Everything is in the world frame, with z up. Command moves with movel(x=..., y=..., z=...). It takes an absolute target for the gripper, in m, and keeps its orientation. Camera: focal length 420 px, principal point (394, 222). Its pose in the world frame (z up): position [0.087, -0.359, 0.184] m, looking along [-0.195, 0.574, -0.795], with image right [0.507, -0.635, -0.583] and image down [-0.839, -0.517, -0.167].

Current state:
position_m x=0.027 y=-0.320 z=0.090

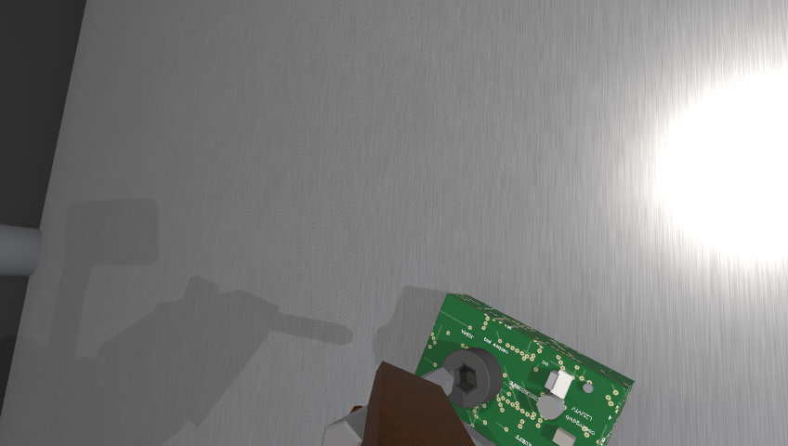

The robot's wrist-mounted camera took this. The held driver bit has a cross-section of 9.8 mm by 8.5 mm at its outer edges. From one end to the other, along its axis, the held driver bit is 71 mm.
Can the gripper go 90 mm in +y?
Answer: movel(x=0.027, y=-0.230, z=0.090)
